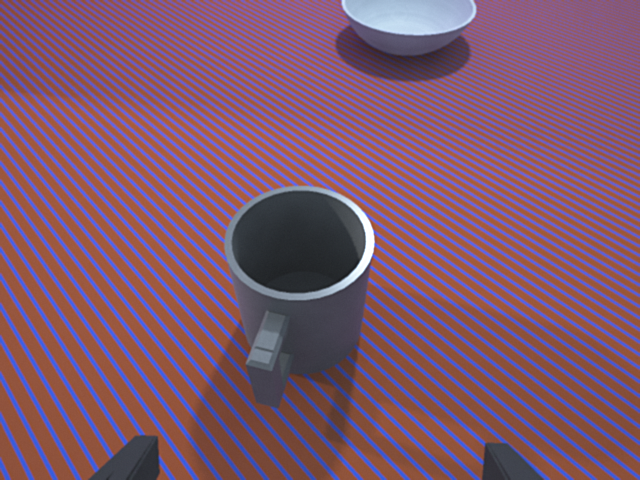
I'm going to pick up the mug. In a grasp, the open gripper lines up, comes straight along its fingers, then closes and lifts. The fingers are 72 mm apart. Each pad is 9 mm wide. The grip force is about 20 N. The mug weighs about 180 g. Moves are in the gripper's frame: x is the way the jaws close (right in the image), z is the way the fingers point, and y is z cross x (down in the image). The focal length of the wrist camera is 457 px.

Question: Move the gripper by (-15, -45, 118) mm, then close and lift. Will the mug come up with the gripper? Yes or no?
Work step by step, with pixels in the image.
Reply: Open fingertips: (214, 202) and (371, 204)
Their height above the table: 101 mm
Way in: clear.
Between the pads: nothing. They close 25 mm to the side of it.
Answer: No
